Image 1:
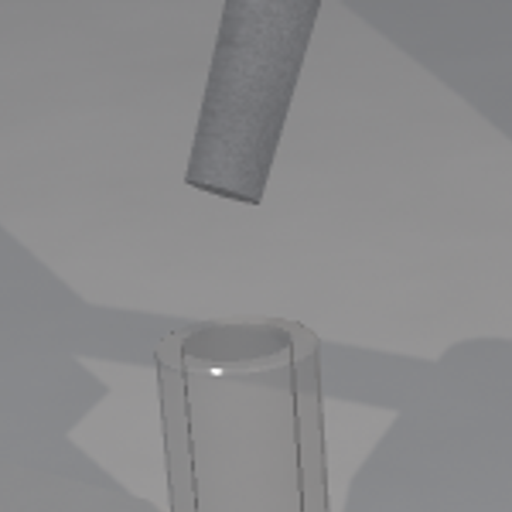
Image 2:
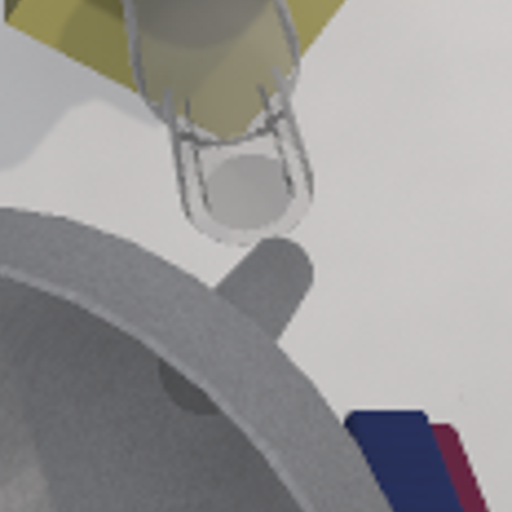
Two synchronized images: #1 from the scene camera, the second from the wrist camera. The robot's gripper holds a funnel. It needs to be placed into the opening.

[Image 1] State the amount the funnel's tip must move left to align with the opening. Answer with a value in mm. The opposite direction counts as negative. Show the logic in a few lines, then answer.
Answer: Tip at [222, 192], opening at [236, 342]
Gap along the axis ≈ 16.3 mm
Pushed straight in, it lands at [234, 347]
Its miss has a component of 2.1 px left
Scale that way ≈ 9.5 px/mm
Offset = 2.1 / 9.5 = 0.2 mm
=> -0.2
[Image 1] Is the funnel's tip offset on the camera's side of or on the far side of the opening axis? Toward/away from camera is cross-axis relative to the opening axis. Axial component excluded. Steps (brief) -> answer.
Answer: Image 1: tip at [222, 192], opening at [236, 342]
Image 2: tip at [280, 269], opening at [247, 192]
Let g be the gap along the axis, d the offset away from image 1's camera, and s the offset to the right in image 1
s ≈ -0.2 mm
In image 1 it looks 14.9 mm out along the axis: 0.95 g + 0.32 d = 14.9
In image 2 it looks 1.7 mm across the axis (right is positive): -1.0 d - 0.09 s = 1.7
Solving: g = 16.3 mm, d = -1.7 mm
=> Camera's side
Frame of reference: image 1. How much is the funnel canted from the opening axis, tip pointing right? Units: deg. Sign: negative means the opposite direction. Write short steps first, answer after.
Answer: Tip at [222, 192]
10 mm back along its center line: [248, 93]
If it were straight, that would be at [214, 92]
The difference has a component of 34.1 px right
At about 9.95 px/mm, that's 34.1 / 9.95 = 3.4 mm
Its tail end leans asin(3.4 / 10) = 20° that way, so its tip points left
=> -20
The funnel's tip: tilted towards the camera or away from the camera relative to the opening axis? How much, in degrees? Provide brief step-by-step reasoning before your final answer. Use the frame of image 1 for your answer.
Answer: If it were straight, the funnel would be seen about 74° from end-on
It's seen about 96° from end-on
Its tail end leans 96 - 74 = 22° away from the camera, so its tip points towards the camera
=> 22° towards
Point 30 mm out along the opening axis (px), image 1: [213, 49]
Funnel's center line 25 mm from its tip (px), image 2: [210, 358]
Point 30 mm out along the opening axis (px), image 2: [285, 348]
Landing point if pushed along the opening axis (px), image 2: [260, 190]
